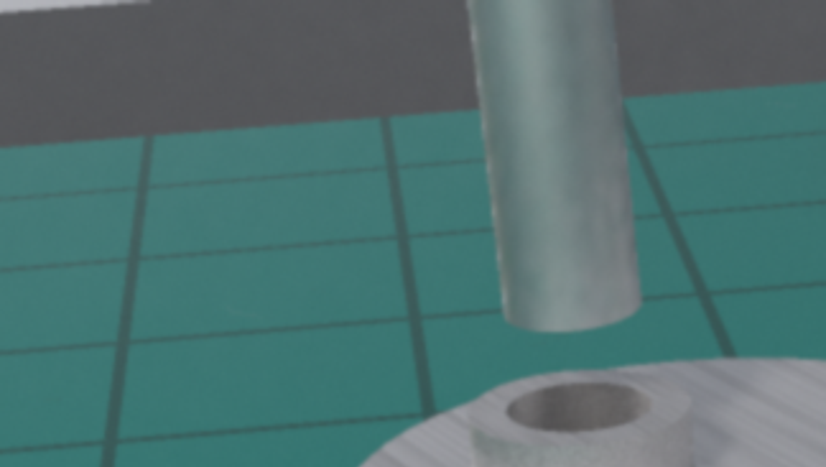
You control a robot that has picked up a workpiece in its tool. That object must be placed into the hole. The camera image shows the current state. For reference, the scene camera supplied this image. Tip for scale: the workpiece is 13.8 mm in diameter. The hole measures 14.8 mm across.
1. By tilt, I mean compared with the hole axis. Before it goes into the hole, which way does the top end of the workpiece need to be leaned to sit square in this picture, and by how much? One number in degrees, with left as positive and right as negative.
-2°
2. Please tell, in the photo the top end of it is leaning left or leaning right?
left
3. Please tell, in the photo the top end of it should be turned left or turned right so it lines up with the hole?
right
